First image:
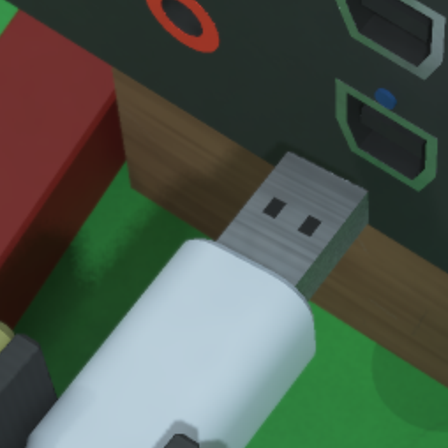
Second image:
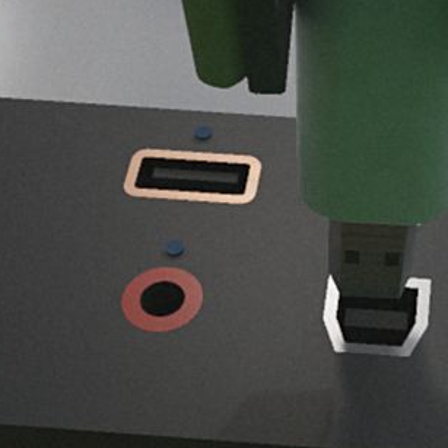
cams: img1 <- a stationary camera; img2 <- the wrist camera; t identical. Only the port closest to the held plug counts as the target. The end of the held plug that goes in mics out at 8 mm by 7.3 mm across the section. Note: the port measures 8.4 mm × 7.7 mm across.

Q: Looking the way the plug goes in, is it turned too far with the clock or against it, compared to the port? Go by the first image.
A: Against it
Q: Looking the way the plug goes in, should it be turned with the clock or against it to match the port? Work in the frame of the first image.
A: With it
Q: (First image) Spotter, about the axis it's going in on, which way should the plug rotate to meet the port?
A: Clockwise
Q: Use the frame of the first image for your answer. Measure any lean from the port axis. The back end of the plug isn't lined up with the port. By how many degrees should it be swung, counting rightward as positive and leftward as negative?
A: -2°
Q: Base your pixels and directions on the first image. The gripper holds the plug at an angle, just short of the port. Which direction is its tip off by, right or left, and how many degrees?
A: Left, 2 degrees
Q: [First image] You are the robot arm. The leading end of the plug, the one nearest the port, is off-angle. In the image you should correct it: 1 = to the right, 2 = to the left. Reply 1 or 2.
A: 1
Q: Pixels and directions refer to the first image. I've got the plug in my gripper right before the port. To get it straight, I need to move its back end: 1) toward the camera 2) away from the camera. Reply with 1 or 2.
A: 2
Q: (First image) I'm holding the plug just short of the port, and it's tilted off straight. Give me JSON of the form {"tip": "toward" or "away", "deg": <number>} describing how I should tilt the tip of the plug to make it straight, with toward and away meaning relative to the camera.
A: {"tip": "toward", "deg": 3}
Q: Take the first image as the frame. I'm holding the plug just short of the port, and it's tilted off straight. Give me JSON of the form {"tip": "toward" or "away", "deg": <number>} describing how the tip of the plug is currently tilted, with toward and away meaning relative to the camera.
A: {"tip": "away", "deg": 3}
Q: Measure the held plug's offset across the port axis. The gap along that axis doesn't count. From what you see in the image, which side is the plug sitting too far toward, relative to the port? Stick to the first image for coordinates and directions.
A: The left
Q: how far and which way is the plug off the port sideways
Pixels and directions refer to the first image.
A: 0.6 mm left
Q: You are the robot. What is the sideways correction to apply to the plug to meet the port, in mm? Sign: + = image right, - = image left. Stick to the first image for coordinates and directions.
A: +0.6 mm
